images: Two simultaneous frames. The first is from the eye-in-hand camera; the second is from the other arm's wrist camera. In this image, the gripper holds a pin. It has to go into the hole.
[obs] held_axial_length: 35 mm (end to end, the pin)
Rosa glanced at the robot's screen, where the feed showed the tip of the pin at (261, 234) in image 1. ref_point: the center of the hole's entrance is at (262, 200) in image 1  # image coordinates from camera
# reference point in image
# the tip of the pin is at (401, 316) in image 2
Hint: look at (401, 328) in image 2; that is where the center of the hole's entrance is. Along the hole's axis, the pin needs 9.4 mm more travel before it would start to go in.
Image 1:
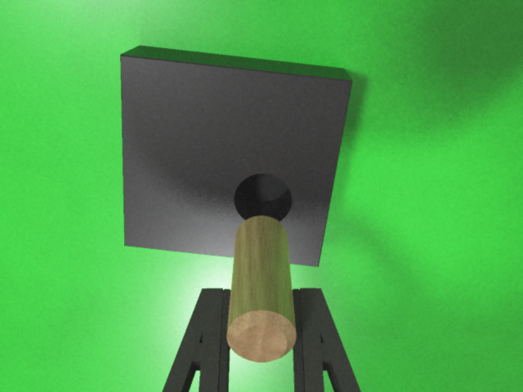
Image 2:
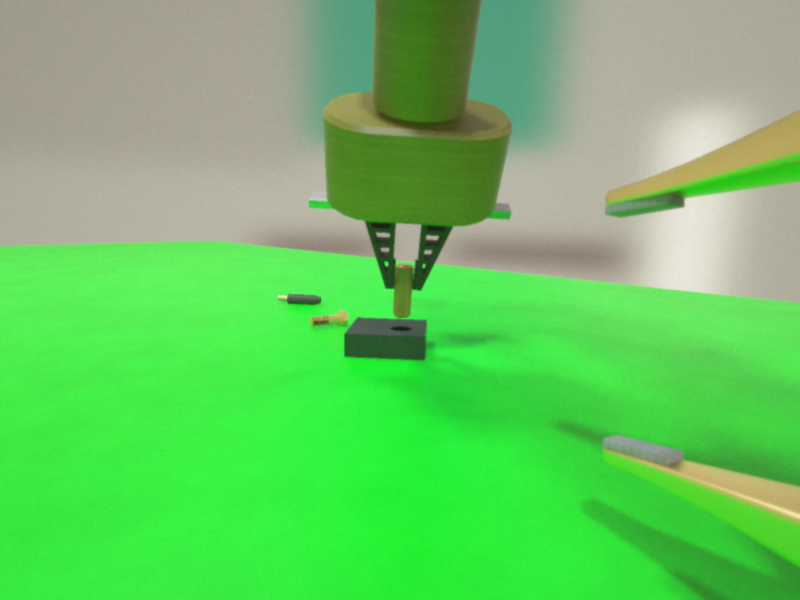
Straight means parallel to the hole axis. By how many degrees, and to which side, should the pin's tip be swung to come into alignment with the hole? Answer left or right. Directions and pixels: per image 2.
2 degrees, right
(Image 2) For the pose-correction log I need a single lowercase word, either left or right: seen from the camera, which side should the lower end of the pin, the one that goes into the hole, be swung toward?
right
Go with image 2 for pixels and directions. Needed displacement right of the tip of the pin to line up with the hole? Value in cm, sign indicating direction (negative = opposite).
-0.01
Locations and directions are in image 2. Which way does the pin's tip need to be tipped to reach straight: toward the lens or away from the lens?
Toward the lens, by 3°.
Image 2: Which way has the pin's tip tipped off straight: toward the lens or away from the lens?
Away from the lens, by 3°.
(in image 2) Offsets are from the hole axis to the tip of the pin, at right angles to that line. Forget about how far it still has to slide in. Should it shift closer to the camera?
No
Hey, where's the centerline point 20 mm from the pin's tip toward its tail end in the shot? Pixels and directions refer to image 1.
(261, 287)
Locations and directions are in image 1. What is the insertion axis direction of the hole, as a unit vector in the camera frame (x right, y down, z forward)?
[0.04, -0.42, 0.91]
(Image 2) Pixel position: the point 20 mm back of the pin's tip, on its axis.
(403, 286)
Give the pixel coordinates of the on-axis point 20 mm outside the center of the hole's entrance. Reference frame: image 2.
(401, 299)
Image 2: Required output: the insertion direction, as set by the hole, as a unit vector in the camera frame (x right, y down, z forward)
[-0.02, 0.98, 0.17]
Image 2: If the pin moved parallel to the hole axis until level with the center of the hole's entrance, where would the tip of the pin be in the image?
(401, 330)
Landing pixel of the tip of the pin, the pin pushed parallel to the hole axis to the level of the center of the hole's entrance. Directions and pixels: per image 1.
(262, 216)
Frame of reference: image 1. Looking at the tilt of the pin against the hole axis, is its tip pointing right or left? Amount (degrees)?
2° left
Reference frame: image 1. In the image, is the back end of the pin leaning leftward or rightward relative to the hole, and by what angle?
Rightward, 2°
